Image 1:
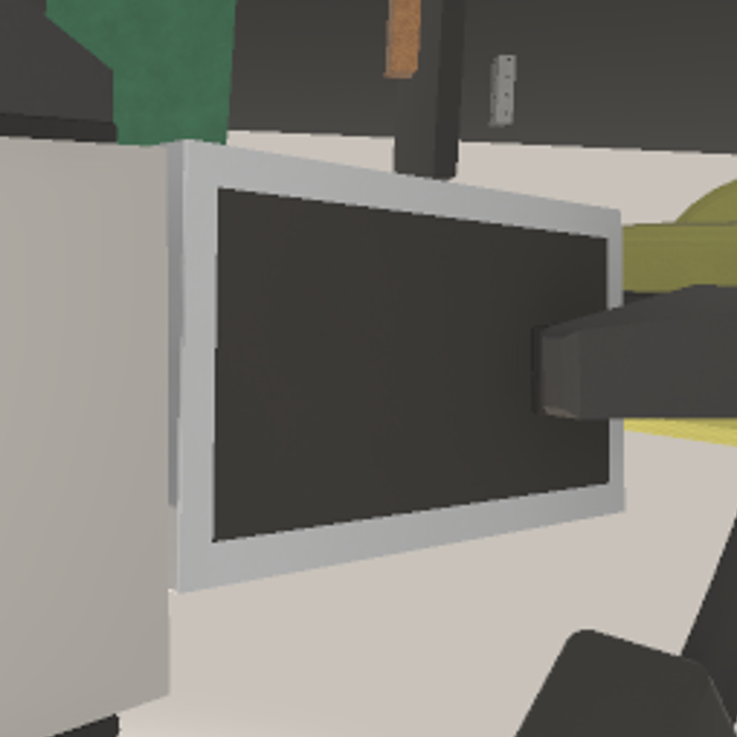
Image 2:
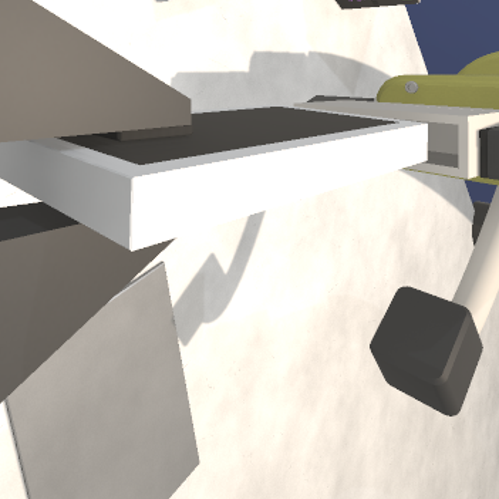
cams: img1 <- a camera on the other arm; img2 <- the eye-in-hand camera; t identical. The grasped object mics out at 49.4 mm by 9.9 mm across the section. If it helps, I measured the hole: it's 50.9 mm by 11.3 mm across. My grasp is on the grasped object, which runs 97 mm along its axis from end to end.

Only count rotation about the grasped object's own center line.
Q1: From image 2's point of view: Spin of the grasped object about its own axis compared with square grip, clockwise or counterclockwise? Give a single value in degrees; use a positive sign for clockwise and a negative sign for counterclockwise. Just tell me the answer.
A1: 3

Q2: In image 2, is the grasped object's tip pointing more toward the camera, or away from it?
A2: away

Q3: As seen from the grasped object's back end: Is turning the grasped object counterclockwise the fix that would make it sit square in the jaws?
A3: yes
